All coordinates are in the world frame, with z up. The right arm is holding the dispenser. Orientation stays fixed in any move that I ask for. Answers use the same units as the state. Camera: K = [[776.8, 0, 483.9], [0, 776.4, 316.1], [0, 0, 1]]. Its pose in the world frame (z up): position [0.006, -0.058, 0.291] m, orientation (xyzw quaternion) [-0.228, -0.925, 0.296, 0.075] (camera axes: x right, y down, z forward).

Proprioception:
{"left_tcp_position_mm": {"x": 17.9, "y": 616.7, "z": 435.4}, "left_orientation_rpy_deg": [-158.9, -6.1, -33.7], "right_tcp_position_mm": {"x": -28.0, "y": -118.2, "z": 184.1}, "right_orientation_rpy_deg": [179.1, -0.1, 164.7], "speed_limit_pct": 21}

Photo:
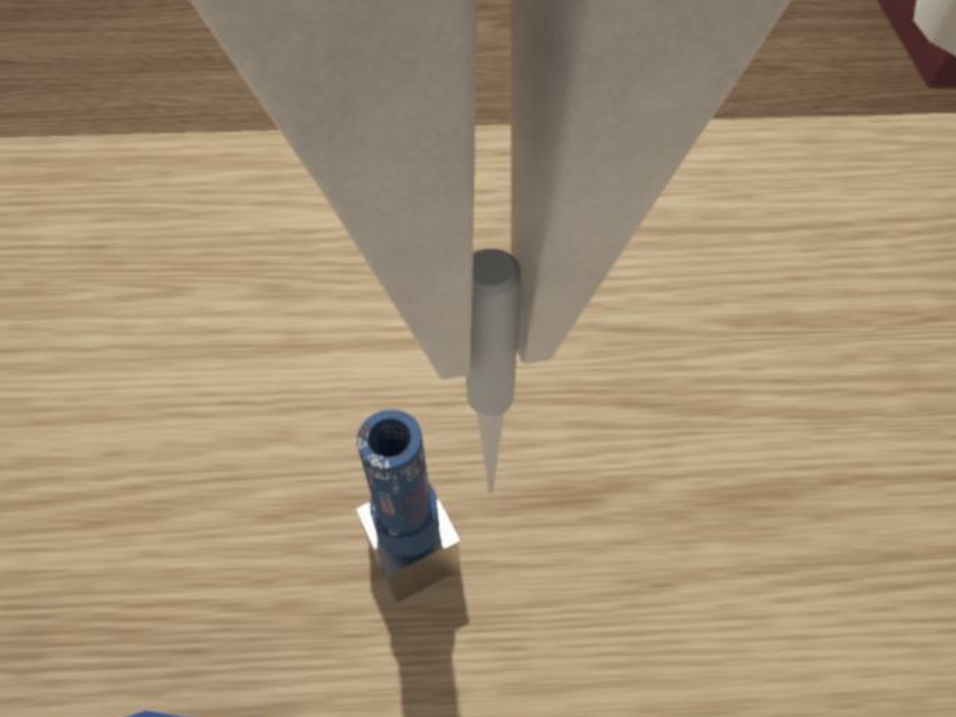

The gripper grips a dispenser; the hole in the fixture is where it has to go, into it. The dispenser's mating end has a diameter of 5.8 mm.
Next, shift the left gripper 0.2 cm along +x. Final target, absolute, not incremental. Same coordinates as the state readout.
{"x": 19.9, "y": 616.7, "z": 435.4}
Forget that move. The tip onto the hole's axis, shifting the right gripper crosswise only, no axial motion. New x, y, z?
{"x": -14.3, "y": -147.2, "z": 184.1}
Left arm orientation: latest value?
[-158.9, -6.1, -33.7]
